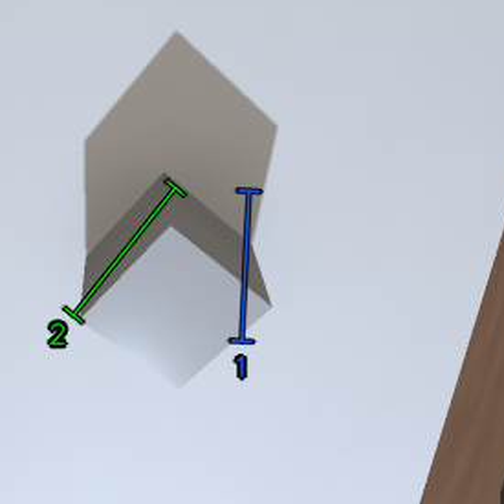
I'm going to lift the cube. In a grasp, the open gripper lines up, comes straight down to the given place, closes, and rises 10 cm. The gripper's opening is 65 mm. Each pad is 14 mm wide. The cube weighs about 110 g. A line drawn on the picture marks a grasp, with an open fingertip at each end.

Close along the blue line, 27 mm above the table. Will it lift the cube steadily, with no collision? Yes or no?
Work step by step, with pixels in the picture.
Open fingertips: (249, 191) and (241, 341)
Way in: clear.
The fingers overlap it by 22 mm from their tips.
They meet a corner or a slope.
That's too steep for friction to hold.
Answer: No
